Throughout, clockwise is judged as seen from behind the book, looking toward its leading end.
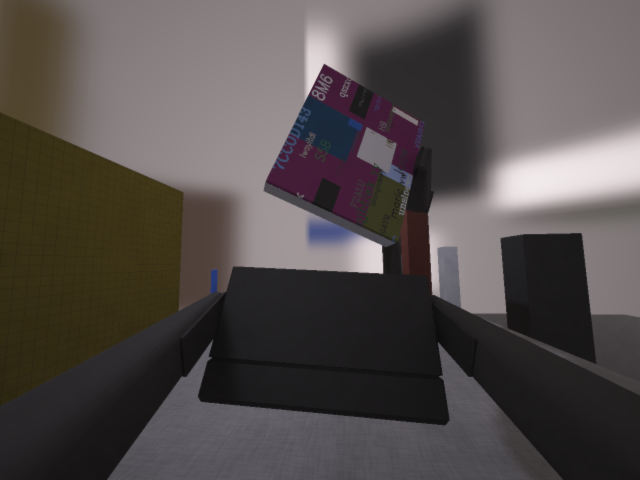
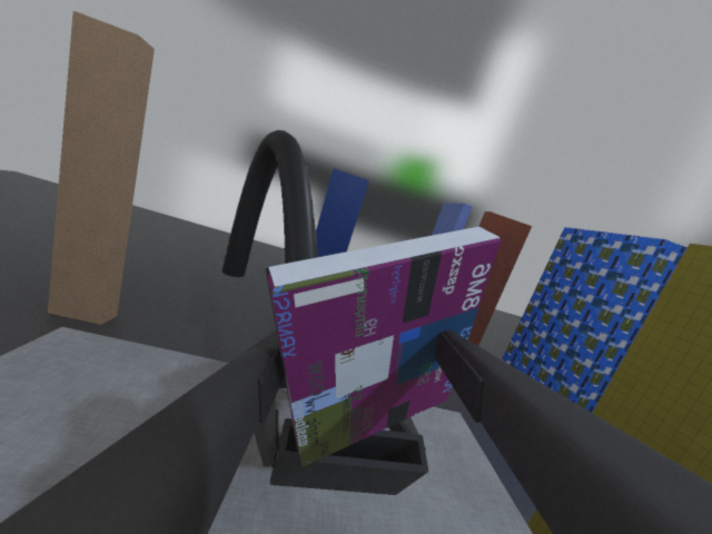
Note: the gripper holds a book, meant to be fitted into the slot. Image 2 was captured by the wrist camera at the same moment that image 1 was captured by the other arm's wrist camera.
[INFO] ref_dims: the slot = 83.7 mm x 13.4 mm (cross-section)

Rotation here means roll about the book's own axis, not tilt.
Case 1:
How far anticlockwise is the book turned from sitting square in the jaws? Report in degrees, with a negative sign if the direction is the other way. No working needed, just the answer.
23
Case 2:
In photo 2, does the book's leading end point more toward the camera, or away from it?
away
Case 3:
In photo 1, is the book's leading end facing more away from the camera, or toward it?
toward
